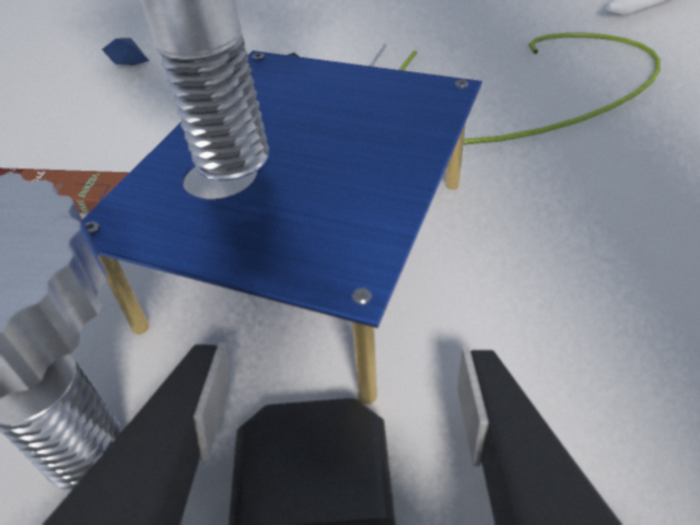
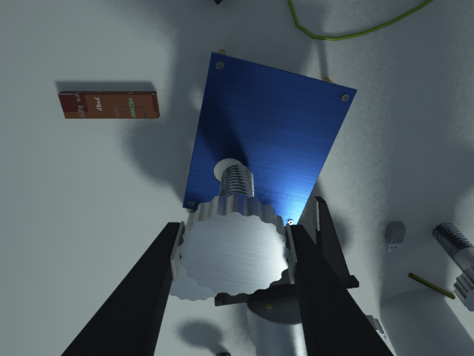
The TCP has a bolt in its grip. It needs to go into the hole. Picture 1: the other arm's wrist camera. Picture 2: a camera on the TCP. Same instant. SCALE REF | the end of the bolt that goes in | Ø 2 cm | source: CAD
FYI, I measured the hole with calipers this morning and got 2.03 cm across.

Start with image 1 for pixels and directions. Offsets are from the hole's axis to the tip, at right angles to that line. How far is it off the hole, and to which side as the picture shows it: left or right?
4.3 mm to the right

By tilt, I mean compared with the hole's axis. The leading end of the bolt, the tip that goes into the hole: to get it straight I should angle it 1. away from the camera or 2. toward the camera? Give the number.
1

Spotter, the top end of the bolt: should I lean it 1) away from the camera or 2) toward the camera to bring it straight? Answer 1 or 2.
2

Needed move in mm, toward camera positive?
-2.4 mm

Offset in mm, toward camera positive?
2.4 mm

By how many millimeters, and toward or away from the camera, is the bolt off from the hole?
2.4 mm toward the camera.
